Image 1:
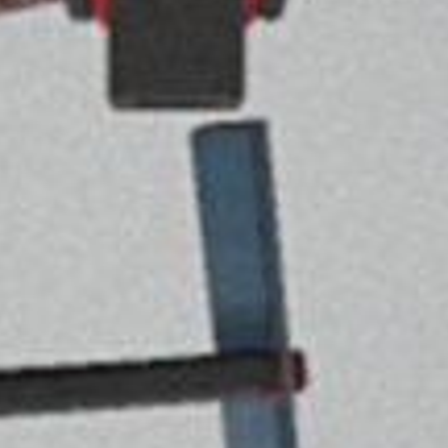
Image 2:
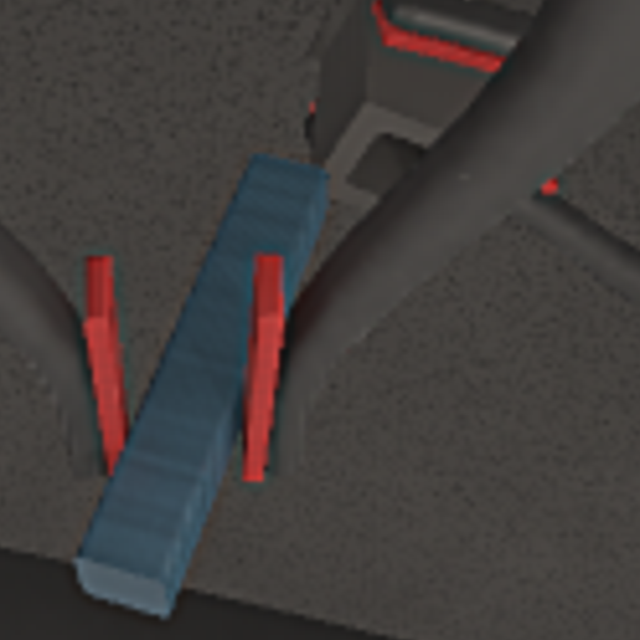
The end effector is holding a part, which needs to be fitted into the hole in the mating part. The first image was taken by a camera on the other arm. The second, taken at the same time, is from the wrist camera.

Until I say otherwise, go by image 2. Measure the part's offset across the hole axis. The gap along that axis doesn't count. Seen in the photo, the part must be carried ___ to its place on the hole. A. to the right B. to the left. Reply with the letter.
A
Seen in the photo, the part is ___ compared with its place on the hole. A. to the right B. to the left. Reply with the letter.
B
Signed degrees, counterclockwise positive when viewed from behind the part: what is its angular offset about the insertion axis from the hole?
+20
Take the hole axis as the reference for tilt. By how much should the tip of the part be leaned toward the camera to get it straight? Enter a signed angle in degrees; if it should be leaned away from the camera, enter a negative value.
-2°
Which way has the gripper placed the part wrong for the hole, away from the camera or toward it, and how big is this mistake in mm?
Away from the camera, 2.7 mm.
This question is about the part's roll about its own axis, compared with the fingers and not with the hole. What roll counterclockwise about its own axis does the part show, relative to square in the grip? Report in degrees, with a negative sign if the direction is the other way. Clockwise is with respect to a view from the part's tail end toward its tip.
2
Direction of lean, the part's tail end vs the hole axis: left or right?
Left
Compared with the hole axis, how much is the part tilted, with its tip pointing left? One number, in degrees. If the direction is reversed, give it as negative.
-13
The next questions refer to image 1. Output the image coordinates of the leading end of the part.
[228, 124]
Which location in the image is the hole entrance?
[176, 105]
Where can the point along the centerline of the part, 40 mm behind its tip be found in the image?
[257, 395]
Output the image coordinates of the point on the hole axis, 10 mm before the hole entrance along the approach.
[176, 184]
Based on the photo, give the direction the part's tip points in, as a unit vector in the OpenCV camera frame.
[-0.13, -0.97, -0.21]
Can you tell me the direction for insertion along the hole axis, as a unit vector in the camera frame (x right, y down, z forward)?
[0.00, -1.00, -0.03]
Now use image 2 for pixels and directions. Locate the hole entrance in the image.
[401, 171]
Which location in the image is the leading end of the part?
[289, 186]
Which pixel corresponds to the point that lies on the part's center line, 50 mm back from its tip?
[140, 542]
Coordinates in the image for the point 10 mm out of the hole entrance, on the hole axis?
[398, 233]
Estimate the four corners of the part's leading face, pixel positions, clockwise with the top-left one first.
[250, 150], [329, 170], [325, 220], [250, 201]
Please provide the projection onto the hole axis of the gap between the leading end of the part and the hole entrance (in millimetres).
1.5 mm
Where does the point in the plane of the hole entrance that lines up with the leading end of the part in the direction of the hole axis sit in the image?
[289, 177]
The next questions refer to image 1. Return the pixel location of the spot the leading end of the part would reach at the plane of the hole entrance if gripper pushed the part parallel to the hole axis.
[228, 113]
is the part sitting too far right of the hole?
yes
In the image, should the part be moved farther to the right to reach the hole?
No
